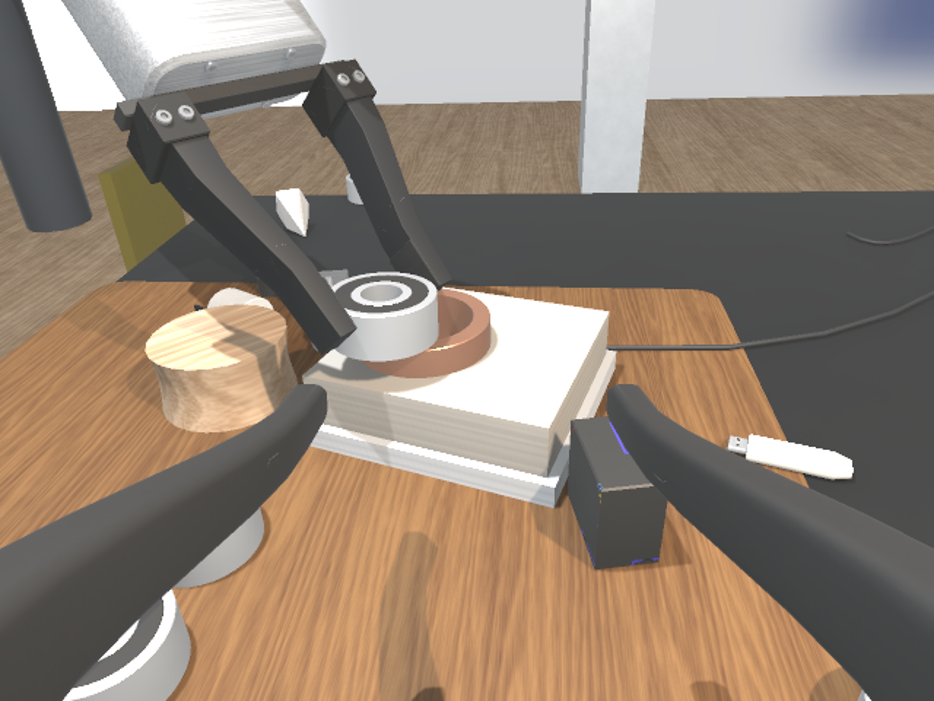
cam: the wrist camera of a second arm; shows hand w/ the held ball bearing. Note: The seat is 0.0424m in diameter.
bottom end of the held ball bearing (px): [384, 334]
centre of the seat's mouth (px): [422, 316]
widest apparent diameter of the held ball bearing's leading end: 109 px
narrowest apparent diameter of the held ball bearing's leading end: 49 px
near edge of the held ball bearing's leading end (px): [385, 361]
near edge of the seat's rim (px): [425, 341]
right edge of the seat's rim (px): [473, 312]
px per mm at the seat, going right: 2.4
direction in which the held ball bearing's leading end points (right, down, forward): [0.01, 0.88, 0.48]
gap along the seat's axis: 0.18 cm
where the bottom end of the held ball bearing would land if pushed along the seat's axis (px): [385, 339]
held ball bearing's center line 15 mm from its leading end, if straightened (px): [380, 300]

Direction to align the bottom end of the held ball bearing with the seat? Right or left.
right

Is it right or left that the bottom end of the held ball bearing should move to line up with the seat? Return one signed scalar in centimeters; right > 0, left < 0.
1.55

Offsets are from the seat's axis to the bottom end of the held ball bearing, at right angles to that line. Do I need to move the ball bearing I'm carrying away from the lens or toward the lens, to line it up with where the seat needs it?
I need to move it away from the lens.

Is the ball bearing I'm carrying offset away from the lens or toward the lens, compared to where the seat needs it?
It's offset toward the lens.
